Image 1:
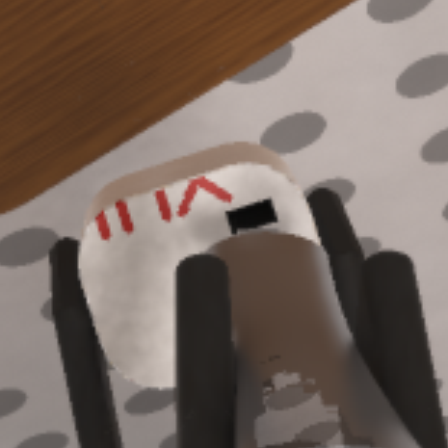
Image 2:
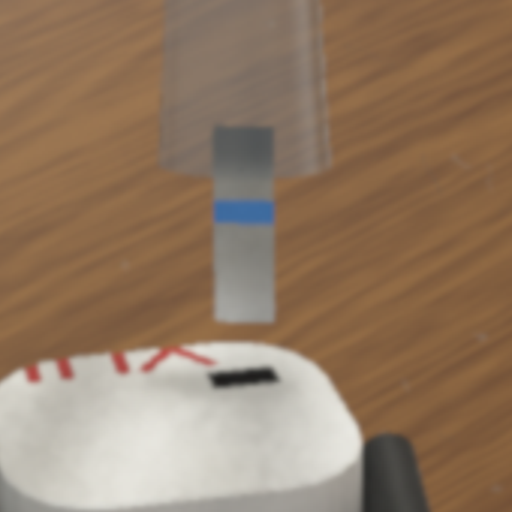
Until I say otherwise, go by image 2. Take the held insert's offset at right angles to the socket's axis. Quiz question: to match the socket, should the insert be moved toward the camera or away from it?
Away from it
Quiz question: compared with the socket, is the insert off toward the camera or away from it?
Toward it
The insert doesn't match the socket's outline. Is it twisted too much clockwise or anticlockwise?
clockwise
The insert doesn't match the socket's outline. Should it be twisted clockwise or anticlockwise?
anticlockwise
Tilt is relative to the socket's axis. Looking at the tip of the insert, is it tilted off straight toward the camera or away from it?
Toward
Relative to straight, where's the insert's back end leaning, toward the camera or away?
It's leaning away from the camera.
